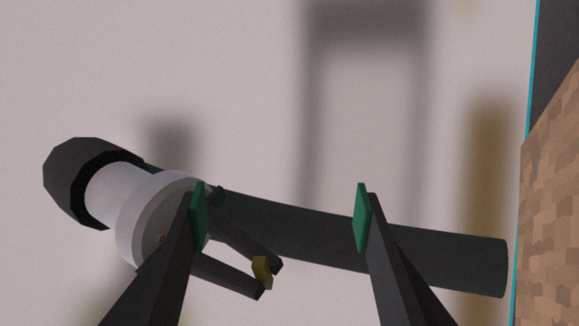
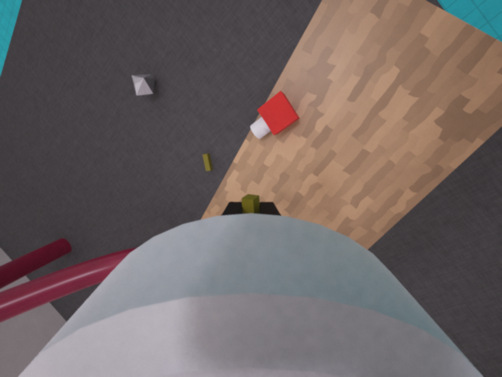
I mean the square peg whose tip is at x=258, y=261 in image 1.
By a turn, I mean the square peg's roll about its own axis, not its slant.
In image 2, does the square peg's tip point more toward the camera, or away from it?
away
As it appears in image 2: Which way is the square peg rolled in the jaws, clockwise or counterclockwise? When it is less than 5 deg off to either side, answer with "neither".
clockwise
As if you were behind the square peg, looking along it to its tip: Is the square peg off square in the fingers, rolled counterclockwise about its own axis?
no
